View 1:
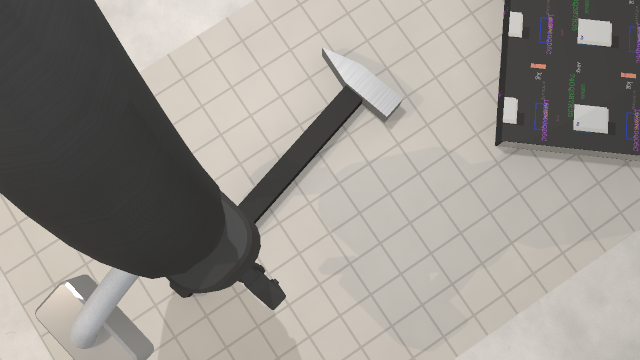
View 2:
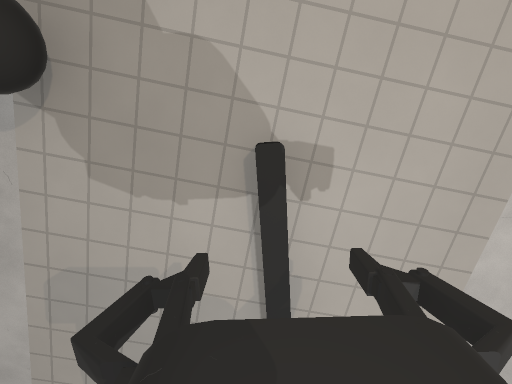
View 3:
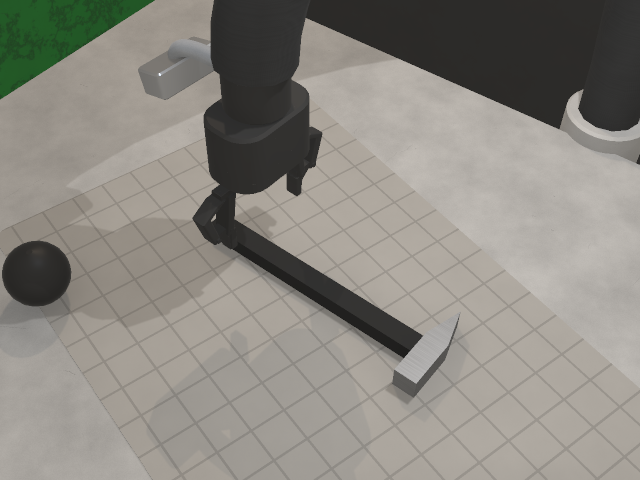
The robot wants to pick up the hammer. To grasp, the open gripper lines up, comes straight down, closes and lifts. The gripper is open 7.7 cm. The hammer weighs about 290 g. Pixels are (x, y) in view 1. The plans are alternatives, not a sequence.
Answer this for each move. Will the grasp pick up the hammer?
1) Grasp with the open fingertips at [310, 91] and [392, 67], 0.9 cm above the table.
Yes.
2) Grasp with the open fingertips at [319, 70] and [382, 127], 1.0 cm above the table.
Yes.
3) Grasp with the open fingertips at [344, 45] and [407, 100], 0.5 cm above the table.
No.
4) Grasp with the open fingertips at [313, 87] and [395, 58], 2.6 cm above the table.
No.
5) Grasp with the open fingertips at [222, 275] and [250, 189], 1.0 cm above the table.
No.
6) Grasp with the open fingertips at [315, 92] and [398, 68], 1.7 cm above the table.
Yes.
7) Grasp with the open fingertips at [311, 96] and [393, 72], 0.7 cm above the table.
Yes.
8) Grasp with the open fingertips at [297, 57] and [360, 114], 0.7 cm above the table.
Yes.
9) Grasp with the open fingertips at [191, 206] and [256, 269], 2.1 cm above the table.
No.
